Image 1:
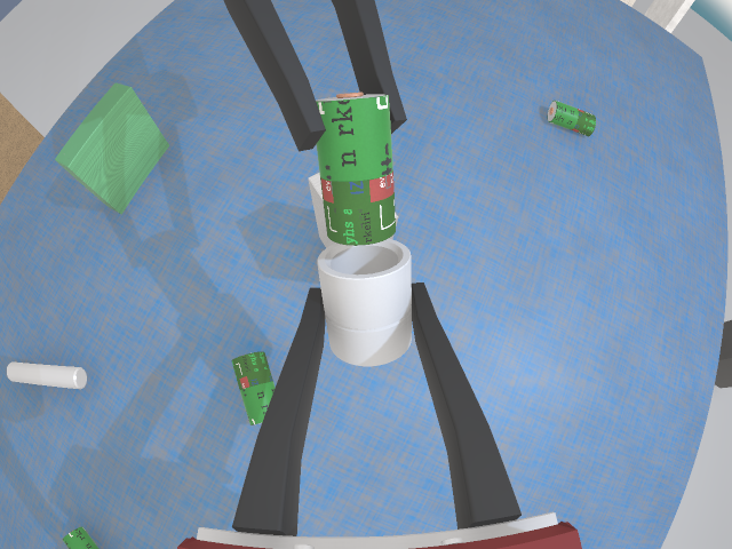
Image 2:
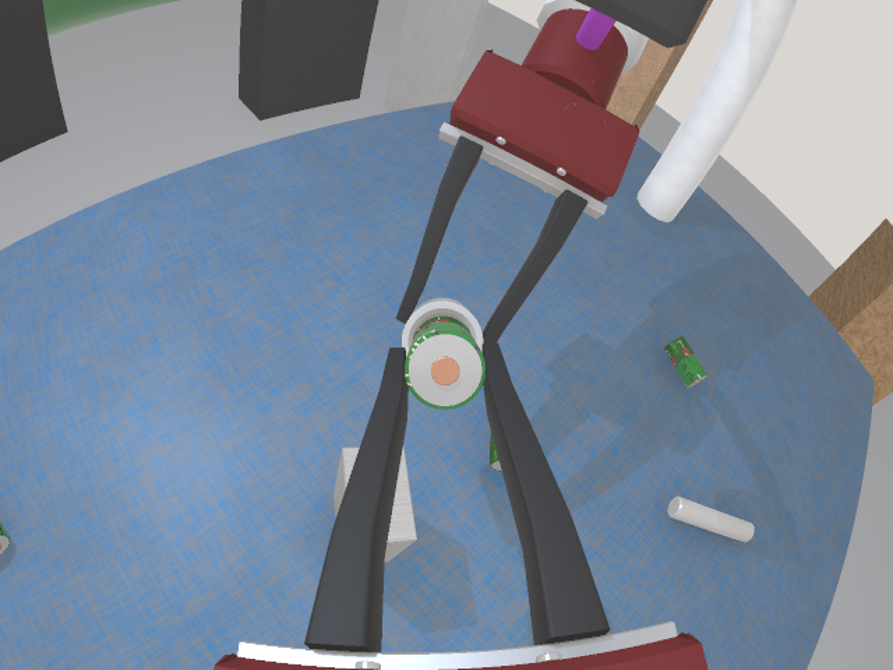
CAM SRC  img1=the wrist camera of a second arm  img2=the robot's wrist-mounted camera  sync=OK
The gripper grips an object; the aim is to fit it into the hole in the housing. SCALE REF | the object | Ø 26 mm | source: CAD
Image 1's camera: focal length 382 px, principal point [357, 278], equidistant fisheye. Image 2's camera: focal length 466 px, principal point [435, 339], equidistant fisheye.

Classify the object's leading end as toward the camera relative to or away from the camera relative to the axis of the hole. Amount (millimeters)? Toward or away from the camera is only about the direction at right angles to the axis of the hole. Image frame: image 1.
Away, 0.2 mm

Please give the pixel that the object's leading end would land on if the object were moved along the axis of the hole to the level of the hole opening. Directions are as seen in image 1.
[363, 255]

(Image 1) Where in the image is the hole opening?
[363, 255]

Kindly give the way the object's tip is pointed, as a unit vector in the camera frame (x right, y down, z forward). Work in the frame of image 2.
[0.00, -0.14, 0.99]

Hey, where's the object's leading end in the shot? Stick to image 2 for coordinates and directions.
[442, 346]

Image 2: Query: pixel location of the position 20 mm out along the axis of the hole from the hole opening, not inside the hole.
[443, 349]

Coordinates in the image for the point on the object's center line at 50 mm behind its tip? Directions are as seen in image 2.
[445, 370]

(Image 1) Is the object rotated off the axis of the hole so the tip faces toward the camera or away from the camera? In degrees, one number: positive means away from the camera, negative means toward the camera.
0

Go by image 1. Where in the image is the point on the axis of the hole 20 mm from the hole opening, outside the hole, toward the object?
[359, 206]

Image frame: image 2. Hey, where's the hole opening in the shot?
[442, 342]

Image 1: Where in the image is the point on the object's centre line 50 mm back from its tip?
[350, 97]

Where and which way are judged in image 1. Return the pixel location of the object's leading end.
[361, 231]

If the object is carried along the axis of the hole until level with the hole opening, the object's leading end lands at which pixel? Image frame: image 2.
[442, 343]

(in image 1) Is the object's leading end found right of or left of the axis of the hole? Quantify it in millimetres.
Left, 0.1 mm

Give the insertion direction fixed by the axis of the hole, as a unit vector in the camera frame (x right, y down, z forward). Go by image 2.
[0.00, -0.14, 0.99]
